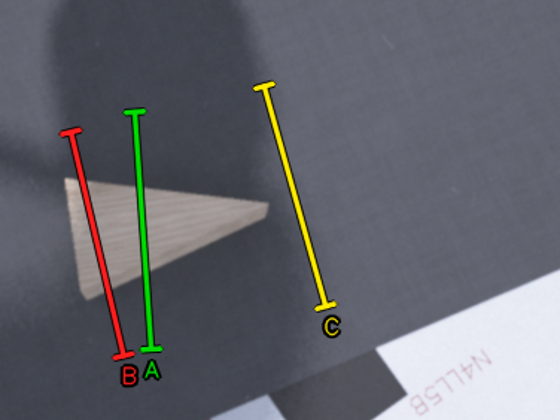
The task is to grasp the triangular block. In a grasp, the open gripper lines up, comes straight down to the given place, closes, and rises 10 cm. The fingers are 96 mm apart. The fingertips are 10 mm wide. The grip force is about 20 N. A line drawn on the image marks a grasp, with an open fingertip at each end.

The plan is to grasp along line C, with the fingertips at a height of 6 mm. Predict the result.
The fingers miss it, and close on air.
